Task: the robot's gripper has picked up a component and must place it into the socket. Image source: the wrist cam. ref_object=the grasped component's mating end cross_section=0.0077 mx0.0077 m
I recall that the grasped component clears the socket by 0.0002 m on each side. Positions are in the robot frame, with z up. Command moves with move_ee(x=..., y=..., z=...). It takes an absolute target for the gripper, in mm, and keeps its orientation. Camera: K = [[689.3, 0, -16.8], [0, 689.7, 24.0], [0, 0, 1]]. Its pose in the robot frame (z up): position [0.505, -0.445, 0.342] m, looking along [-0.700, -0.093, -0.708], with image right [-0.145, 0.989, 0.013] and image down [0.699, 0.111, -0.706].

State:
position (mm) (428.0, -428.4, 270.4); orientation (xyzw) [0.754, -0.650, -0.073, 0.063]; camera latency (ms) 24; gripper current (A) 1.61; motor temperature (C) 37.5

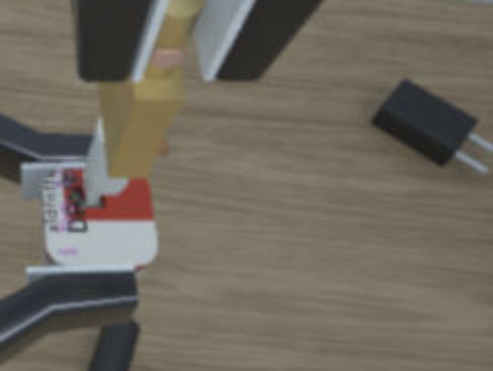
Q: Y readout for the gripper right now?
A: -428.4
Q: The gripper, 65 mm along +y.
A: move_ee(x=428.0, y=-363.4, z=270.4)
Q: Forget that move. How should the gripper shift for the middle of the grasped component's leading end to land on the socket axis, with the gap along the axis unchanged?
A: move_ee(x=426.9, y=-429.9, z=270.6)
